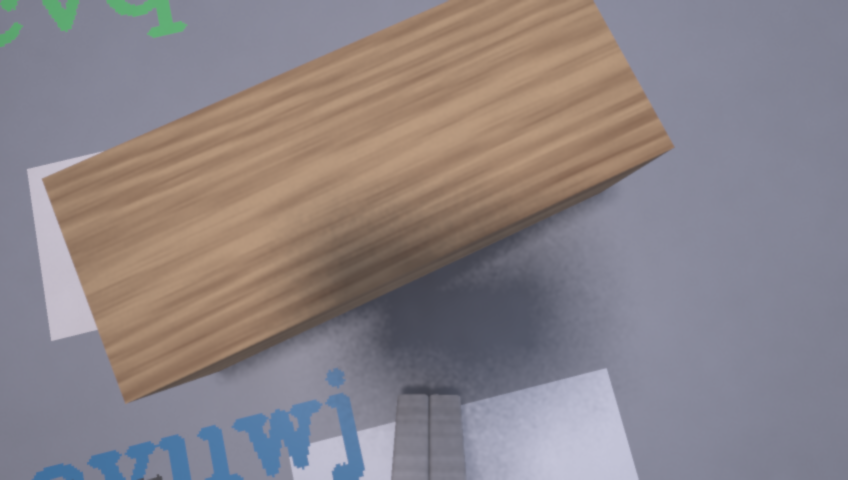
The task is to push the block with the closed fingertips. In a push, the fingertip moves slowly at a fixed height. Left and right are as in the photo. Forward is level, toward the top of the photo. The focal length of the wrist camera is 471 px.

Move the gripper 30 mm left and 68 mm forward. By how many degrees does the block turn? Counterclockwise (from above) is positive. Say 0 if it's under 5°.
-31

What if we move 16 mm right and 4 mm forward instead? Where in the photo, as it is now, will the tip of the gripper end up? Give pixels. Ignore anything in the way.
[483, 404]
